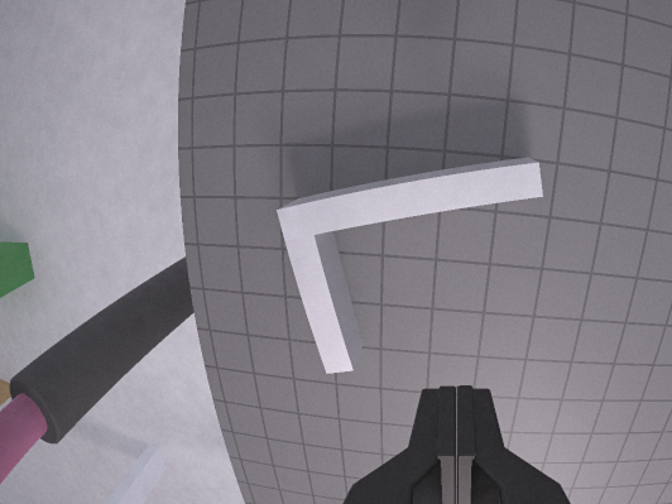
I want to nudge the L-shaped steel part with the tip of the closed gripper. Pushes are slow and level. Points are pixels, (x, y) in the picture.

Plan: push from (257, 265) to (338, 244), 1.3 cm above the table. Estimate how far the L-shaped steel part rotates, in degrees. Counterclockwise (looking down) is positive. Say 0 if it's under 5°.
0
